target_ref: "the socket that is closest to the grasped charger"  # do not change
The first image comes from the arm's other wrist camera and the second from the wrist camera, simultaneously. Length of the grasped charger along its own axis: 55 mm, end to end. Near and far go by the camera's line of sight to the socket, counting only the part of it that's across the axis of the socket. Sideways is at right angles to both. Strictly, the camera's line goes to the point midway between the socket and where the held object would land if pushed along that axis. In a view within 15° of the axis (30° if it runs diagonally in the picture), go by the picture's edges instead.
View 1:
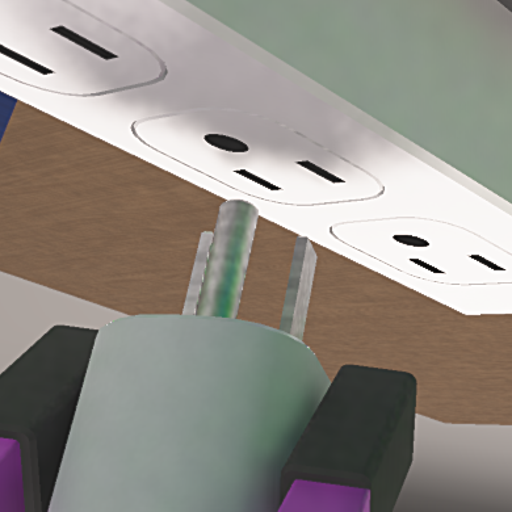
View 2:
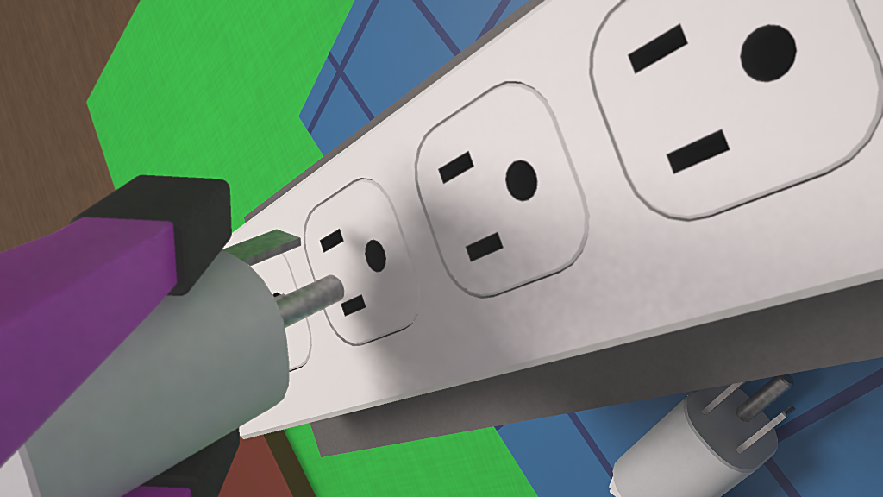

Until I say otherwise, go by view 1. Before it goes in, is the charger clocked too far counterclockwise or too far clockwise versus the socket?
clockwise
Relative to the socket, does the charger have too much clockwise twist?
Yes.
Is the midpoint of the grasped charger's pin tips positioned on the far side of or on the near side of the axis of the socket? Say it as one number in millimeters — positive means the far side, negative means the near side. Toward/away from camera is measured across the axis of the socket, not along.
0.9
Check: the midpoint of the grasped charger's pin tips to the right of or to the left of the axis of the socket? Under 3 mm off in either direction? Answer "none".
none
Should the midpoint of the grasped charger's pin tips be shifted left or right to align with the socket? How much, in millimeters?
left, 1.3 mm
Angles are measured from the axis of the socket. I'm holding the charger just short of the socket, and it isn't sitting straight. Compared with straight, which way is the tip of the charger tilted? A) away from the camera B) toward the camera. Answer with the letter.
A
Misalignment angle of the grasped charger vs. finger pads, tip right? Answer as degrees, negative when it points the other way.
-5
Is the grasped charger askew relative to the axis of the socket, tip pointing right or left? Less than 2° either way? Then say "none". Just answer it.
left
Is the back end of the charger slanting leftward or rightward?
It slants rightward.
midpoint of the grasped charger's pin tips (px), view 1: (251, 225)
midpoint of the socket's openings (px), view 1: (260, 161)
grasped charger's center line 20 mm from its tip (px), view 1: (220, 372)
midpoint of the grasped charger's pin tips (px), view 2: (313, 277)
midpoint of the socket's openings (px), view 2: (357, 265)
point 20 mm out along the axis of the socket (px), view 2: (259, 289)
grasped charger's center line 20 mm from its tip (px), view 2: (215, 321)
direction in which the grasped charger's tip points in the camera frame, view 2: [0.63, -0.31, 0.71]
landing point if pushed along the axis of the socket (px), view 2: (352, 267)
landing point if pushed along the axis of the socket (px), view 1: (269, 166)
